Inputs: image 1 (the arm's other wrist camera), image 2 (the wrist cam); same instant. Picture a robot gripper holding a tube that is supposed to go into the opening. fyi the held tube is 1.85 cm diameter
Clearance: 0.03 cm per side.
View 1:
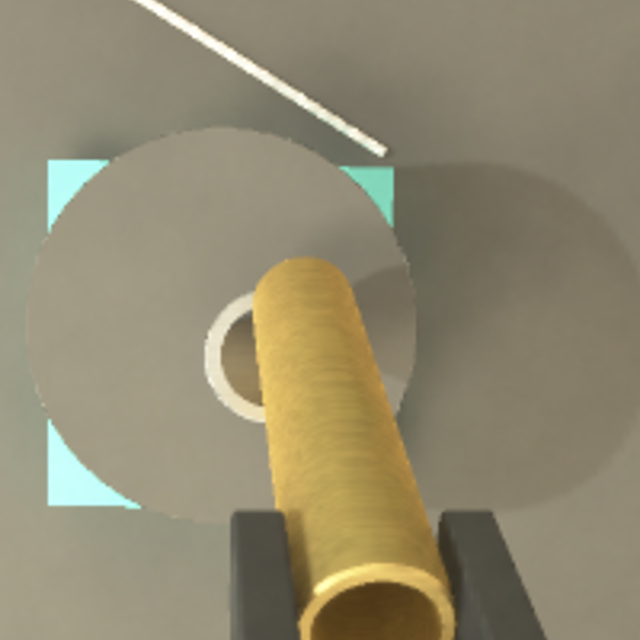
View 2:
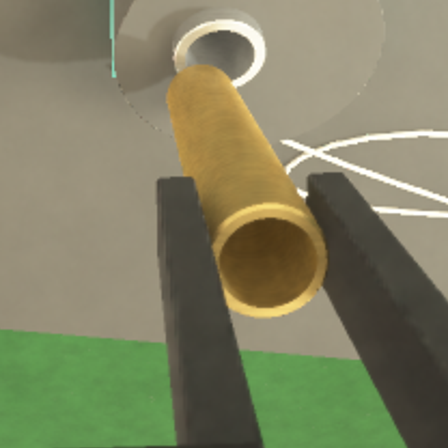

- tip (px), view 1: (302, 305)
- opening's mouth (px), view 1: (270, 356)
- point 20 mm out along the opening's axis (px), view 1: (279, 352)
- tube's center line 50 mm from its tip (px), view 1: (334, 446)
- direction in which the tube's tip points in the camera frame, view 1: [-0.03, -0.56, 0.83]
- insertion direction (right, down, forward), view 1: [-0.03, -0.11, 0.99]
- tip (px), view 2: (200, 97)
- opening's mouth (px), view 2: (220, 58)
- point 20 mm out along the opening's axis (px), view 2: (229, 109)
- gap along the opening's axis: 6 mm
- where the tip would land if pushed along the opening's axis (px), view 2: (198, 83)
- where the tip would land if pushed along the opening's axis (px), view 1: (299, 308)

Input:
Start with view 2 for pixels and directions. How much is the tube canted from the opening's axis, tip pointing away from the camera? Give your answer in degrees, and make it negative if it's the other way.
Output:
+27

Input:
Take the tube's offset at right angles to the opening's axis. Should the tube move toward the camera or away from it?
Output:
toward

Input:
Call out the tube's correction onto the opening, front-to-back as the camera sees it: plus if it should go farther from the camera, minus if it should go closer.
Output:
-8 mm

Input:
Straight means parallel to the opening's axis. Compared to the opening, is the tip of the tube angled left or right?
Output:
Left.

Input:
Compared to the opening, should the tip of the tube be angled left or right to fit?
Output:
Right.

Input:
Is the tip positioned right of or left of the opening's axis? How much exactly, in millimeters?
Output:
left, 7 mm

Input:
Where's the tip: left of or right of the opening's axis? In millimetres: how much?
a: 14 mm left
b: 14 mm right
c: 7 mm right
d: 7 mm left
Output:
d
